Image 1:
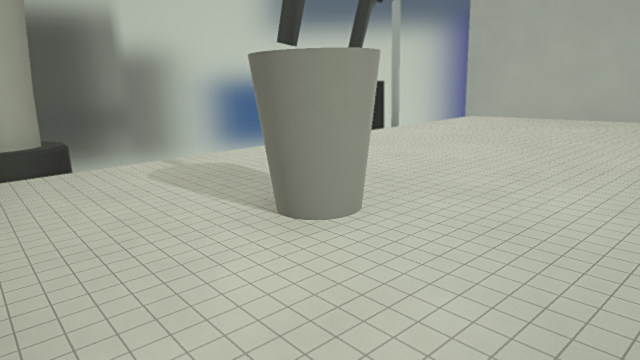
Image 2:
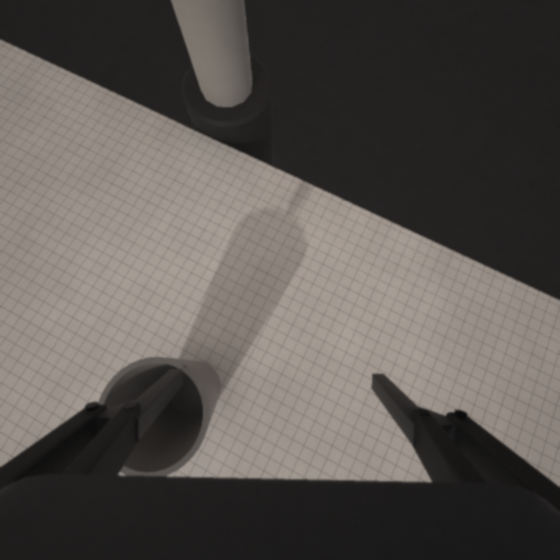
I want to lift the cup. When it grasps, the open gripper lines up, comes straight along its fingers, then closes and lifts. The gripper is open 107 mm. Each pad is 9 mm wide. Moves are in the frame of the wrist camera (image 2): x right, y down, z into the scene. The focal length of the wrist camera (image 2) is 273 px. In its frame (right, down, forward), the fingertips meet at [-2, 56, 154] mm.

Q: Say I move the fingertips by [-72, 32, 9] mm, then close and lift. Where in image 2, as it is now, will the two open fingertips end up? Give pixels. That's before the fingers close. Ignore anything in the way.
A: [67, 425] and [246, 428]

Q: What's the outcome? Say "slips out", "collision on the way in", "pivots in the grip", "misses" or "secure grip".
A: secure grip
